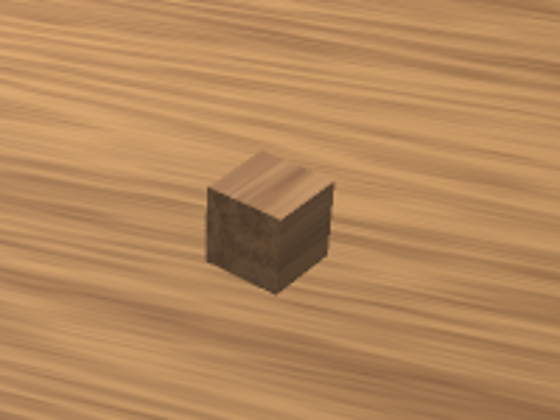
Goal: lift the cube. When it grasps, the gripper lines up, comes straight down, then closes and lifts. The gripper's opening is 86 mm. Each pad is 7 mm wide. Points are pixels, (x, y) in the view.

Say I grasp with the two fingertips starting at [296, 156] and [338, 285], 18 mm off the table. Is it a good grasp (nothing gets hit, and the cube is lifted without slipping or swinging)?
No
